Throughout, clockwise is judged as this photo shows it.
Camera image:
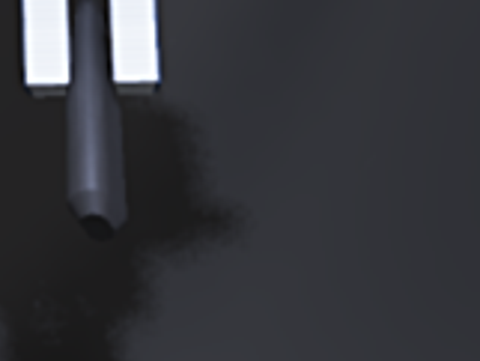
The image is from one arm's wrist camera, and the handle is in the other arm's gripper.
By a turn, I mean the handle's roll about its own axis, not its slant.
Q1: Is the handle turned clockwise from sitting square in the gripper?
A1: no
